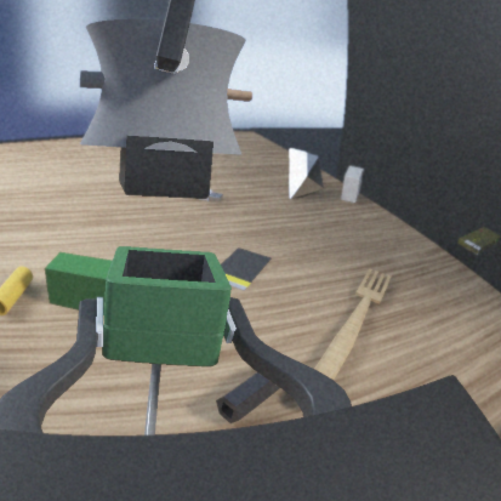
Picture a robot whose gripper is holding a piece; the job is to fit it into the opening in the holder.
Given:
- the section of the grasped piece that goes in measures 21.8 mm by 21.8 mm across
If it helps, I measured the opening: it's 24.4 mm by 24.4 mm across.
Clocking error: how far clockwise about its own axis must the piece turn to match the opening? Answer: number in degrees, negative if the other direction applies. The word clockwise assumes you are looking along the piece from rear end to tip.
9
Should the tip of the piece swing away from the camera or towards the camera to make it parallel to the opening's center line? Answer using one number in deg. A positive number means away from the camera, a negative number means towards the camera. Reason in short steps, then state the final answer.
If it were straight, the piece would be seen about 82° from end-on
It's seen about 82° from end-on
Its rear end leans 82 - 82 = 0°
Answer: 0
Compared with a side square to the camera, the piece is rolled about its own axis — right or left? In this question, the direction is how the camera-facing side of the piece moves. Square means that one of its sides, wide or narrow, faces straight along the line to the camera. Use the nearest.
right
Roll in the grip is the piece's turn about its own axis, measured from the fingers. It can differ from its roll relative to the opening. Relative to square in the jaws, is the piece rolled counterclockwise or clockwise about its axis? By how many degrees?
counterclockwise, 9°
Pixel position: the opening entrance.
(167, 264)
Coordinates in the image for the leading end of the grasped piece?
(160, 191)
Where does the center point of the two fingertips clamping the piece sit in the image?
(164, 79)
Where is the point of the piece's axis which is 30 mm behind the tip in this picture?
(166, 82)
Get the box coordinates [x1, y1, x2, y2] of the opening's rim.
[122, 249, 215, 282]
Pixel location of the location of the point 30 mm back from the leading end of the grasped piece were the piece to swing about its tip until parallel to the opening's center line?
(166, 82)
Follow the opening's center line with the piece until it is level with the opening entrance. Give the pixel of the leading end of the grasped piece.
(154, 263)
